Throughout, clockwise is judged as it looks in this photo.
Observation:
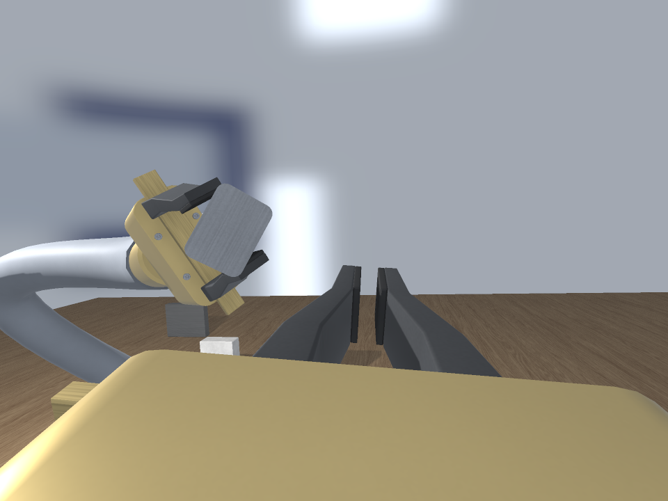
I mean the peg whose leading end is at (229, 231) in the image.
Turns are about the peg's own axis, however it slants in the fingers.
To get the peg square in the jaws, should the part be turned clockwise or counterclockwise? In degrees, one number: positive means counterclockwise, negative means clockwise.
-30.3
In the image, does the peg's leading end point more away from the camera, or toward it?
toward
